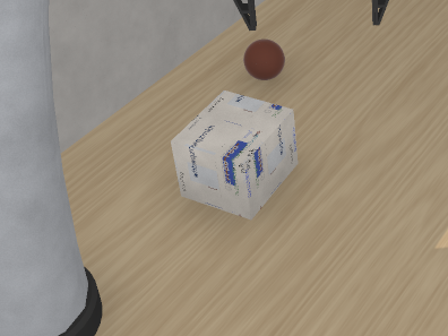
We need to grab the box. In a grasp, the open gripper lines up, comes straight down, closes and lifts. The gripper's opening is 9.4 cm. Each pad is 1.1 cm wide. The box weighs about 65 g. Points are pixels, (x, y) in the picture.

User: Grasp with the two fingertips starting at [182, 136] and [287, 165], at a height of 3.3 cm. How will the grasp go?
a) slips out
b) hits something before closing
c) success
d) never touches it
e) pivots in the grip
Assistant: c
